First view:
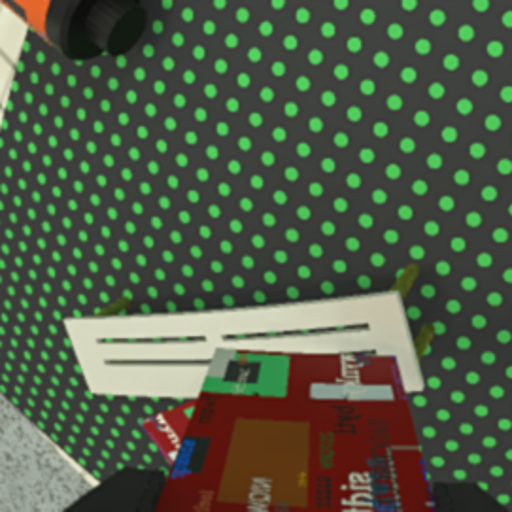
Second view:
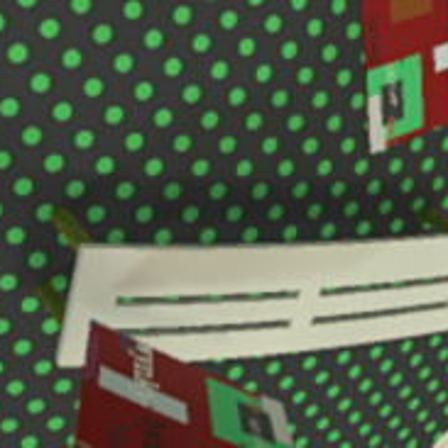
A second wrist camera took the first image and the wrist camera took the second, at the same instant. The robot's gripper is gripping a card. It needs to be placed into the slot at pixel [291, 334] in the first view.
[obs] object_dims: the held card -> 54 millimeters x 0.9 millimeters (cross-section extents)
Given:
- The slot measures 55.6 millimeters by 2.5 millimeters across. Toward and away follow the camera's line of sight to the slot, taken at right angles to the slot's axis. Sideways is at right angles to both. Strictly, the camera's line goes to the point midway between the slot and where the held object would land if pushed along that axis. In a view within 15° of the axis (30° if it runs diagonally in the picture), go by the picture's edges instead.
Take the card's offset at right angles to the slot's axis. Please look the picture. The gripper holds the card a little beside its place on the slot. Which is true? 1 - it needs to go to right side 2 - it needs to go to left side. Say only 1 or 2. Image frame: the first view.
2
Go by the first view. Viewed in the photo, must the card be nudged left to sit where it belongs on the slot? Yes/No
Yes
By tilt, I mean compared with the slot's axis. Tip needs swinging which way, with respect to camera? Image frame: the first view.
Toward the camera.
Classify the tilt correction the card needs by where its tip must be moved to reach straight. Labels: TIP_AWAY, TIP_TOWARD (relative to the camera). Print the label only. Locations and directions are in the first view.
TIP_TOWARD
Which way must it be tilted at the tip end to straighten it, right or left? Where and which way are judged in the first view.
right
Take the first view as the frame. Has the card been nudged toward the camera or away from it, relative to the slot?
Toward it
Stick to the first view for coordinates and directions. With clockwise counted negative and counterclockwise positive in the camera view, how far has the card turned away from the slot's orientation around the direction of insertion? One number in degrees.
-18°
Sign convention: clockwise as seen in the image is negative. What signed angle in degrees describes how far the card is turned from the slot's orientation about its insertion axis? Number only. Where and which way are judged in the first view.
-18
